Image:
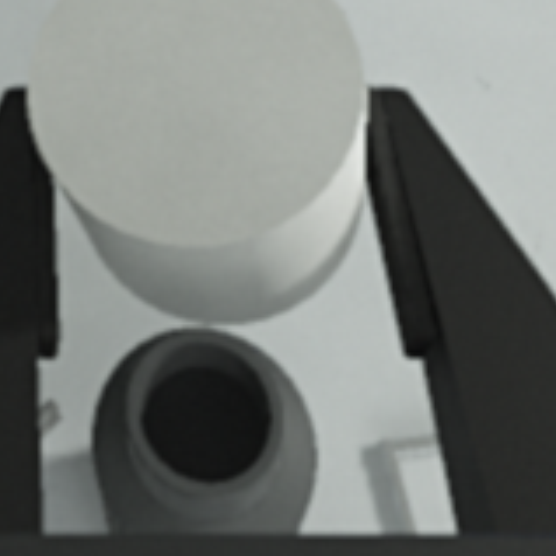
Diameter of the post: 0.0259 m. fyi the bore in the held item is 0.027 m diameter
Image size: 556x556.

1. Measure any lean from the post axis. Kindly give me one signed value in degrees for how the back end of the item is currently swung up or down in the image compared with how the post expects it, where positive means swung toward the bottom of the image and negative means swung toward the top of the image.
+3°
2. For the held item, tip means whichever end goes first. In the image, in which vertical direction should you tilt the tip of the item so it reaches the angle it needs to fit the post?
Down
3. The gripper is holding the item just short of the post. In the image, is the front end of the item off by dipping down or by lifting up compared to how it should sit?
up
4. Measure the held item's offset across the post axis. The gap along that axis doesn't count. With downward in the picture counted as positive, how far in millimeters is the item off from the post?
-3.1 mm
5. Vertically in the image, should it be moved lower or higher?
Lower
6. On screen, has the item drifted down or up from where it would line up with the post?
Up
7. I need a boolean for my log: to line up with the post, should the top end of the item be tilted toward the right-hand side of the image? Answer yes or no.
yes
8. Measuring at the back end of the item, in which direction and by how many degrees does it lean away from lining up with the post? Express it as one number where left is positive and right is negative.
+7°
